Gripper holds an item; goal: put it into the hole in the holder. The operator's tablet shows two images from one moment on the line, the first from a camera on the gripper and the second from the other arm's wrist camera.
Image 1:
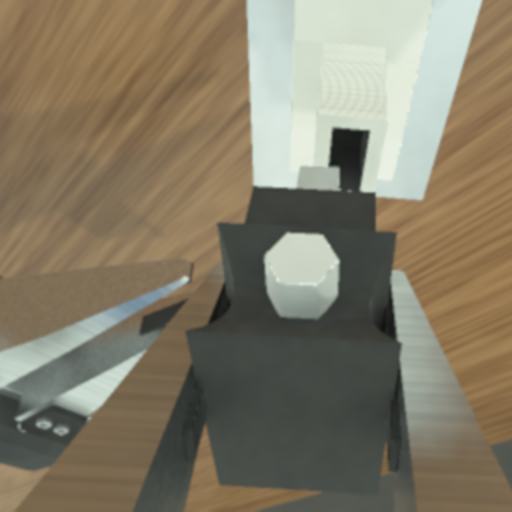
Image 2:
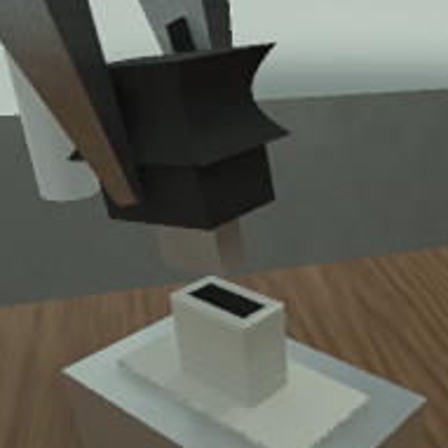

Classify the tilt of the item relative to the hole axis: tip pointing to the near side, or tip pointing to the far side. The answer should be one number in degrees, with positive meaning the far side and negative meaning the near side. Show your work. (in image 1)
Tip at (319, 201)
50 mm back along its center line: (297, 410)
If it were straight, that would be at (302, 428)
The difference has a component of 14.4 px to the near side
At about 1.99 px/mm, that's 14.4 / 1.99 = 7.2 mm
Its rear end leans asin(7.2 / 50) = 8° that way, so its tip points to the far side
Answer: 8
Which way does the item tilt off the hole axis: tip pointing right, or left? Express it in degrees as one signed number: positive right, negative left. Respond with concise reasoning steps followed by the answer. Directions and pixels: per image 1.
Tip at (319, 201)
50 mm back along its center line: (297, 410)
If it were straight, that would be at (302, 428)
The difference has a component of 4.5 px left
At about 5.8 px/mm, that's 4.5 / 5.8 = 0.8 mm
Its rear end leans asin(0.8 / 50) = 1° that way, so its tip points right
Answer: 1
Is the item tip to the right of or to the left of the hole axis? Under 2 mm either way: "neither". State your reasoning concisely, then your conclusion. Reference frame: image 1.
Tip at (319, 201), hole at (346, 161)
Gap along the axis ≈ 13.5 mm
Pushed straight in, it lands at (322, 159)
Its miss has a component of 24.4 px left
Scale that way ≈ 3.94 px/mm
Offset = 24.4 / 3.94 = 6.2 mm
Answer: Left
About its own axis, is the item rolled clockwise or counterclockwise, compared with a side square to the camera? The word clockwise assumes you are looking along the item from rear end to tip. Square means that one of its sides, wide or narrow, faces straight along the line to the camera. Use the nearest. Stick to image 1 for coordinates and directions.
Counterclockwise
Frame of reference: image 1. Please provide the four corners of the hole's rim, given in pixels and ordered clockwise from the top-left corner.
(332, 126), (370, 130), (360, 191), (325, 188)
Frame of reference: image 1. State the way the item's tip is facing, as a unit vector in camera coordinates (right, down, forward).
[0.04, -0.60, 0.80]
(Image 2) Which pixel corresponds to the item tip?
(205, 265)
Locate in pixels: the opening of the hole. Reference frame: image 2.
(226, 299)
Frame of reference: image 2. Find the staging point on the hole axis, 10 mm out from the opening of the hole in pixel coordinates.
(222, 268)
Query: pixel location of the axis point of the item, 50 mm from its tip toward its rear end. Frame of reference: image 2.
(158, 69)
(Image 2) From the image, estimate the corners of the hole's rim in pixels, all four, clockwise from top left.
(186, 294), (210, 282), (266, 305), (243, 319)
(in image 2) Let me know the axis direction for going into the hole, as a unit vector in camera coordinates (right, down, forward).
[0.00, 0.86, 0.51]
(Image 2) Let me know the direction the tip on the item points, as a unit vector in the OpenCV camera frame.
[0.12, 0.89, 0.44]
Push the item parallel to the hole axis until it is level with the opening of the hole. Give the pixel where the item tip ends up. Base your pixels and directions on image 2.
(210, 308)
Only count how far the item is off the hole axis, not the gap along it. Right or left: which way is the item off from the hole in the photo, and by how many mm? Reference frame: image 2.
Left, 4.7 mm
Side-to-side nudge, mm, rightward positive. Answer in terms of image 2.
4.7 mm
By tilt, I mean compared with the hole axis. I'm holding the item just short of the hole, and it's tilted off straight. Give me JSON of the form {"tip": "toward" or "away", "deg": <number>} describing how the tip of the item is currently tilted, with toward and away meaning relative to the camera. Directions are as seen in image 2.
{"tip": "toward", "deg": 6}
